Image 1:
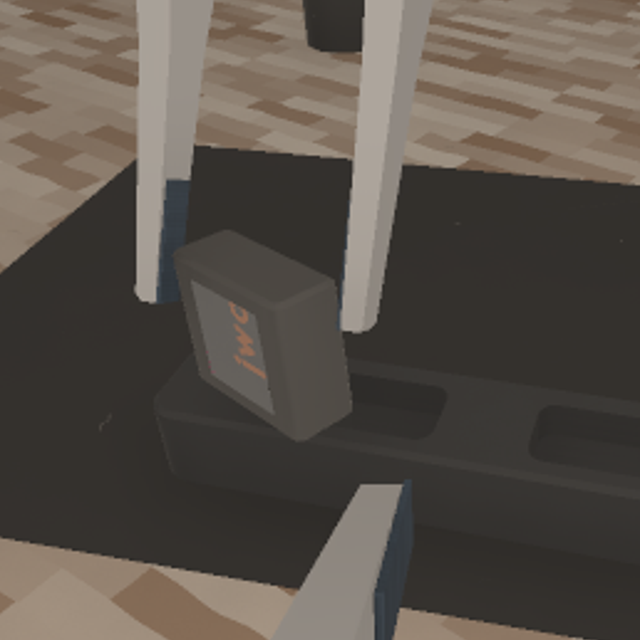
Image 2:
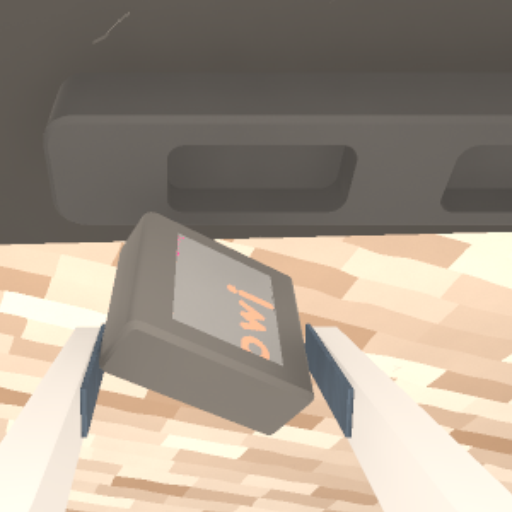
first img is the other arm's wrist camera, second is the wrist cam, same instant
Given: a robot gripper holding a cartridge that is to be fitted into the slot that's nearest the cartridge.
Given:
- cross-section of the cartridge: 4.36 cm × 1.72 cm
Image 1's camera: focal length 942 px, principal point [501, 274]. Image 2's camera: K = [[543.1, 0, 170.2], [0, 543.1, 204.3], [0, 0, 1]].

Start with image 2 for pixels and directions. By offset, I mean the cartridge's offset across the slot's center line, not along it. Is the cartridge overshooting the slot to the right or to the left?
left

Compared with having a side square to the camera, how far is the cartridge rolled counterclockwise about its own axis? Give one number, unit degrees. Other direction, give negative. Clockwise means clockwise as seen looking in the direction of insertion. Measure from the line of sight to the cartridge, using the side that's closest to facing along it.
-31.2

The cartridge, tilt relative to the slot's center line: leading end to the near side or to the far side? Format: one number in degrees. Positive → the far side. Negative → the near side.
4.6

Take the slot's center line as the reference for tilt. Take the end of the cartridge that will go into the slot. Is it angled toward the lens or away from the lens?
Away from the lens

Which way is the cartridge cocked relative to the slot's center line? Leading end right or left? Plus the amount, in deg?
Right, 2.3 degrees

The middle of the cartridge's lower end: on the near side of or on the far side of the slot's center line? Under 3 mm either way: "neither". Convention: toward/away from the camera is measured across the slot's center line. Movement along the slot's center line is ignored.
Far side

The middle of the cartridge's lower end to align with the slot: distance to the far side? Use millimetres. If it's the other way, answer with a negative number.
-14.5

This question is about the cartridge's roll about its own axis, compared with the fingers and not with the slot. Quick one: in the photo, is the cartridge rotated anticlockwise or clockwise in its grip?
It's rotated clockwise in its grip.

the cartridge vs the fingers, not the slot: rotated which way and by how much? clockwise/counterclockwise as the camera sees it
clockwise, 28.9°

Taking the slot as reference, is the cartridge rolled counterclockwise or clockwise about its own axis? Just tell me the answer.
Clockwise

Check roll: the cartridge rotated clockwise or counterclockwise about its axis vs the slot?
Clockwise
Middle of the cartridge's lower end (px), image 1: [274, 395]
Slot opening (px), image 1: [355, 400]
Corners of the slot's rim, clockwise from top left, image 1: [289, 363], [452, 388], [428, 442], [255, 413]
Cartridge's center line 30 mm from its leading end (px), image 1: [255, 291]
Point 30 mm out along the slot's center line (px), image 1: [344, 310]
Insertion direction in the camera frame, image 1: [0.00, 0.84, 0.55]
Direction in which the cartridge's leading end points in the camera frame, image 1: [0.04, 0.88, 0.48]
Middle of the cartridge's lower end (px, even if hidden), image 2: [207, 264]
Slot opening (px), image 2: [259, 180]
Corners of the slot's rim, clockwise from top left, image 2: [166, 145], [361, 145], [343, 212], [166, 212]
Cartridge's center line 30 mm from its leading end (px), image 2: [207, 357]
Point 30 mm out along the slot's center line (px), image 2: [277, 262]
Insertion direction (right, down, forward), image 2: [0.00, -0.63, 0.78]
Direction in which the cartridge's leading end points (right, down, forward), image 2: [0.05, -0.57, 0.82]
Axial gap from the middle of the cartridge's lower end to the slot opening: 13.6 mm
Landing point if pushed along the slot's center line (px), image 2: [204, 229]
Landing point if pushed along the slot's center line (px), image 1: [282, 435]
